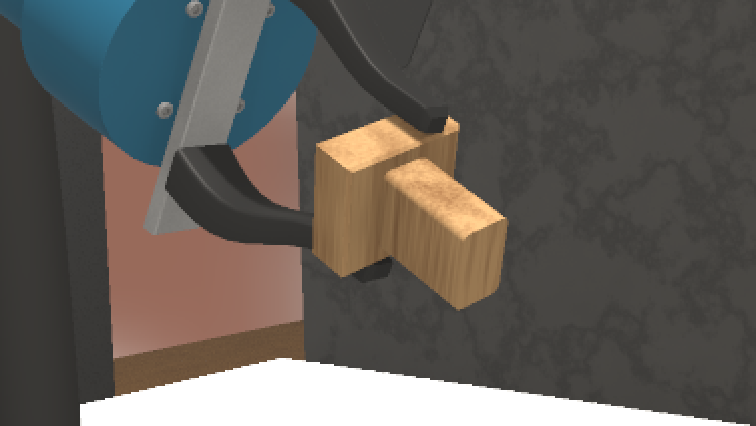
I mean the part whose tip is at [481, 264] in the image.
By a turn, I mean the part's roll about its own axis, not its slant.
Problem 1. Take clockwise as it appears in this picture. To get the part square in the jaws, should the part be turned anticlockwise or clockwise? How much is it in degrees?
19 degrees clockwise
